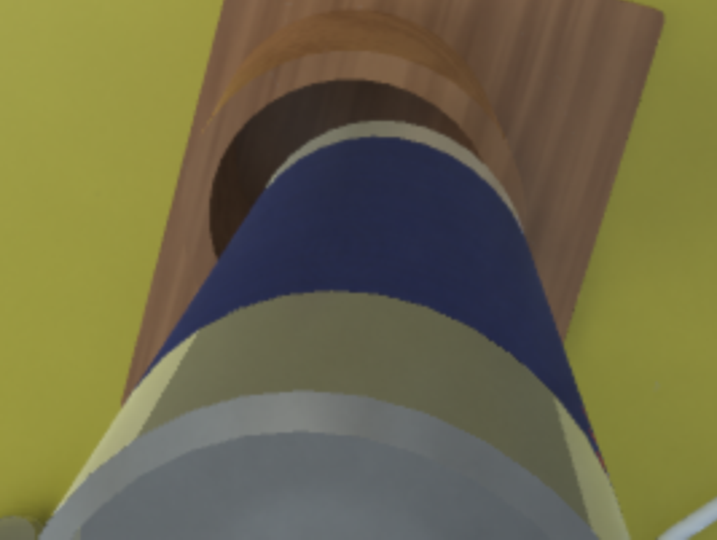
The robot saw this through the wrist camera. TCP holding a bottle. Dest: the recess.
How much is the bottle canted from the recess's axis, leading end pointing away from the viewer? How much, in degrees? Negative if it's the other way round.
8.8
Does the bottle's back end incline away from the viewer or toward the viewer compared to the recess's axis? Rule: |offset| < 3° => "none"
toward
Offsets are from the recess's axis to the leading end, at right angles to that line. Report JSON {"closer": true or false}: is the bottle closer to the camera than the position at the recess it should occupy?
{"closer": false}
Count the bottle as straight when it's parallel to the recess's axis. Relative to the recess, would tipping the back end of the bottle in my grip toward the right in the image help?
Yes
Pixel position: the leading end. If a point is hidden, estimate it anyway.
[385, 259]
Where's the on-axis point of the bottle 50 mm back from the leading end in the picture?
[369, 397]
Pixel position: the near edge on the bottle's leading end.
[387, 128]
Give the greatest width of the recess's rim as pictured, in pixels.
288 px
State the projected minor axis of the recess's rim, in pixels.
273 px
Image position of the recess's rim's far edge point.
[351, 355]
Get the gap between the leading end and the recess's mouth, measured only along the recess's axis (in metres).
0.0135 m
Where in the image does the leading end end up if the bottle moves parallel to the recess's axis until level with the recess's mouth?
[384, 226]
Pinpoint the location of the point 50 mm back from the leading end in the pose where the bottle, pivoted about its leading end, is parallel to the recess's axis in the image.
[393, 450]
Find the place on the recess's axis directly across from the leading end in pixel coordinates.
[350, 251]
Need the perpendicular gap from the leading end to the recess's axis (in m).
0.0076 m
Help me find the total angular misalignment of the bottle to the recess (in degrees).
9.6°
